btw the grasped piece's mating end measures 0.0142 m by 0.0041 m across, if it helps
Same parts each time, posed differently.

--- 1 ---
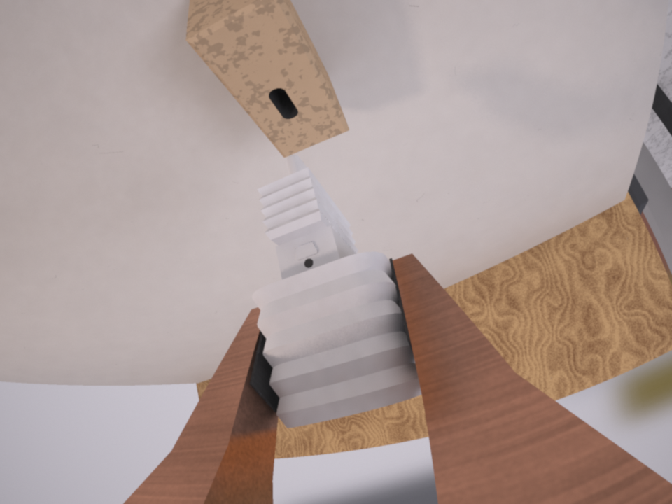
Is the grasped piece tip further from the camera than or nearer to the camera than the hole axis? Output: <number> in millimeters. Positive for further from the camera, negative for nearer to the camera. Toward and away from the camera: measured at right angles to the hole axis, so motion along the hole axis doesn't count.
0.0

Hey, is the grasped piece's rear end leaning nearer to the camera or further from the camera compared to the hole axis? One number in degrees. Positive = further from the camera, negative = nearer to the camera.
0

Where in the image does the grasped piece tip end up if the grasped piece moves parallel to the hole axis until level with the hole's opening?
[283, 104]

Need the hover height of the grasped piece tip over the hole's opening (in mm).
28.8

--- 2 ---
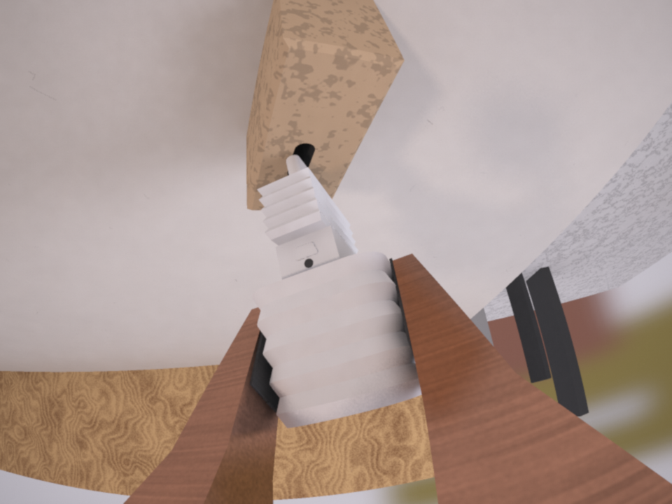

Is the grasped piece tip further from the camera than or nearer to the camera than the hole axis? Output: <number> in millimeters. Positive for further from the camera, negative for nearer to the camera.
1.8

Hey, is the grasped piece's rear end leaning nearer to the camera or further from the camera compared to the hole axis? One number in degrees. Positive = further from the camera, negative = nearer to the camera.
2

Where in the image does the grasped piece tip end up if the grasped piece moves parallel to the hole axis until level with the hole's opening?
[299, 165]

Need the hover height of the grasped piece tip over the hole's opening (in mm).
0.7

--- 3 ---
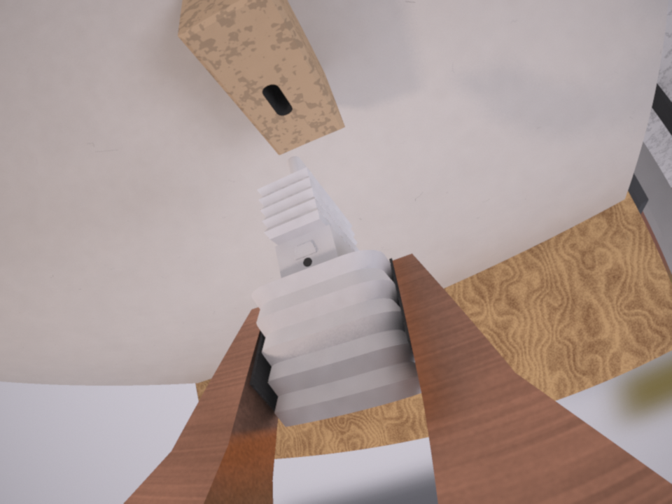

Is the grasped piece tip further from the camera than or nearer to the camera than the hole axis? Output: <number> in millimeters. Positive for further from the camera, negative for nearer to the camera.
3.1

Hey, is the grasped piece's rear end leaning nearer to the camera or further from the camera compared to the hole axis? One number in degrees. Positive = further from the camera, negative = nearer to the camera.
-1

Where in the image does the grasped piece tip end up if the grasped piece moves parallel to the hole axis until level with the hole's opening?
[284, 105]

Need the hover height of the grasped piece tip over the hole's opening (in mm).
28.8

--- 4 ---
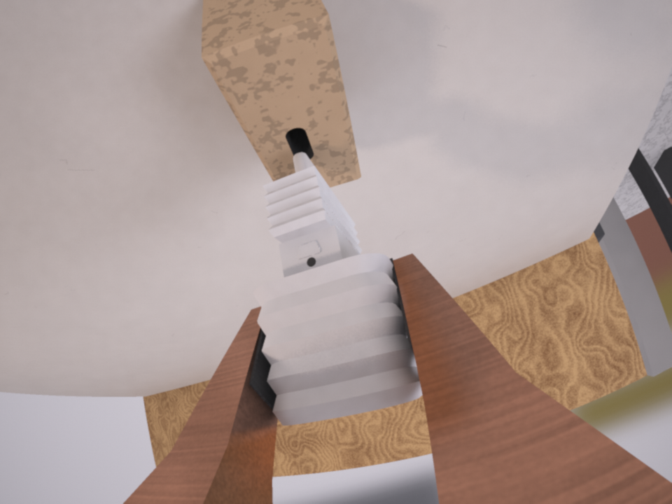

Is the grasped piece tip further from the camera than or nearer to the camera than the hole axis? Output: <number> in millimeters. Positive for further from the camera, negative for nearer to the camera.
4.4

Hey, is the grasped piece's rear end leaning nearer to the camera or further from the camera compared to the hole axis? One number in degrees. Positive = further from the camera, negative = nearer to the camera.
0

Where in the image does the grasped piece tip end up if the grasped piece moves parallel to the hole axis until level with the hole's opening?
[303, 154]

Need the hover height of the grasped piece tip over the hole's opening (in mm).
4.3

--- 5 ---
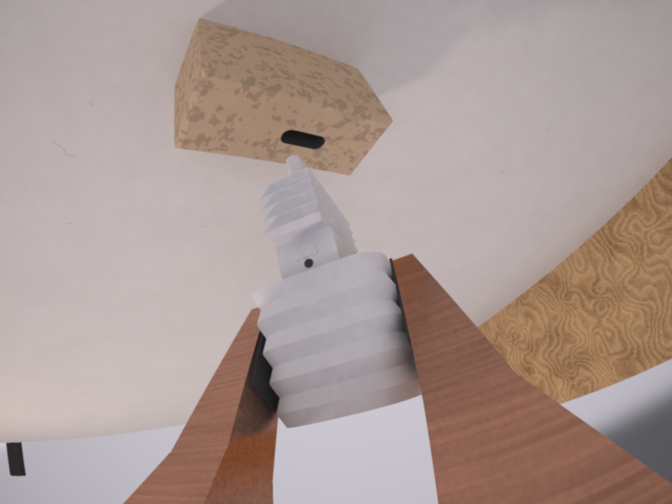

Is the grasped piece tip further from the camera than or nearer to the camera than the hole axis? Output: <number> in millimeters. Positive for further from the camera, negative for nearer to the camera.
-3.2

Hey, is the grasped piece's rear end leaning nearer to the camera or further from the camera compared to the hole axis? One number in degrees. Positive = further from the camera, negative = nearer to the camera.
5

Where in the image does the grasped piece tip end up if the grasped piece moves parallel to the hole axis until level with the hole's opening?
[289, 137]

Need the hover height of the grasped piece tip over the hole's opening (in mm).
13.9

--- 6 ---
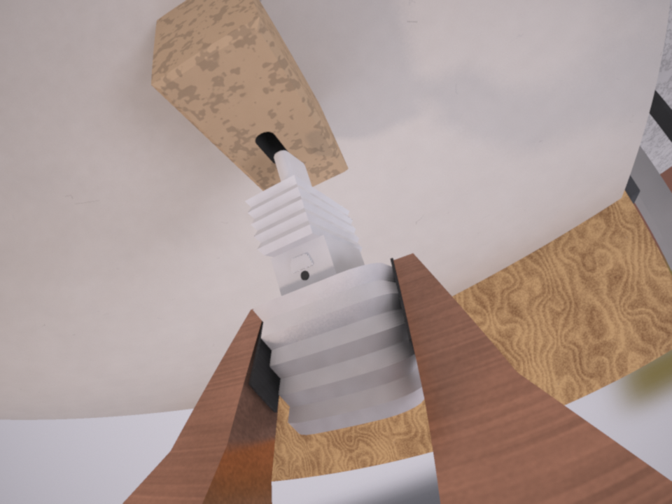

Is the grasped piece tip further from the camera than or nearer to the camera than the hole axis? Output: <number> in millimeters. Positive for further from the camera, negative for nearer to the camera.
-0.7

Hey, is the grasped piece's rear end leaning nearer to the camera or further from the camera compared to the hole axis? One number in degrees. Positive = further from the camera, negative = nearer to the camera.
10

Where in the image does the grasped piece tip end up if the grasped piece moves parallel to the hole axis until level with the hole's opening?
[284, 143]

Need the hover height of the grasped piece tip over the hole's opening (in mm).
6.8

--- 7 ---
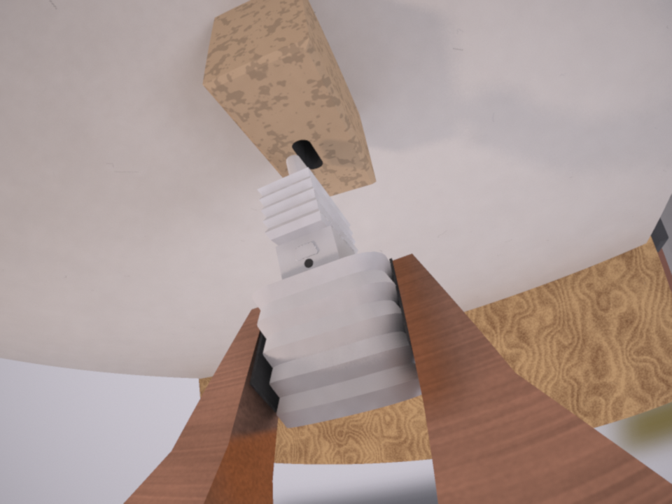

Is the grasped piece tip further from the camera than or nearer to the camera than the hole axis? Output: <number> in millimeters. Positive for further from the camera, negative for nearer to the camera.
-3.5

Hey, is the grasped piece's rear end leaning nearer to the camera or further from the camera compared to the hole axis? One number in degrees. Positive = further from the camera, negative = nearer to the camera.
0

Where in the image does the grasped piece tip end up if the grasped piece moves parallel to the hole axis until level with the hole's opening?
[297, 149]

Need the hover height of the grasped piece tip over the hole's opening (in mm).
7.2

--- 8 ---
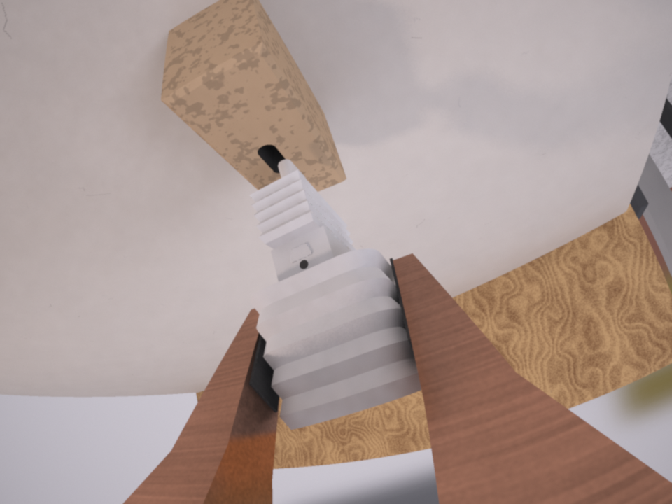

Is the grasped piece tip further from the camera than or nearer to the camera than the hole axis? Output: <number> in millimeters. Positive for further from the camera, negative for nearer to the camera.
-1.4

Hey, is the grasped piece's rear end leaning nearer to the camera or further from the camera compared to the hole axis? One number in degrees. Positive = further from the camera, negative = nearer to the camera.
-1

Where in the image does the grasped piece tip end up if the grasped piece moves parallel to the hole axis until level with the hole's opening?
[287, 153]

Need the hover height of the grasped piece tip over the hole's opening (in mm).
7.3
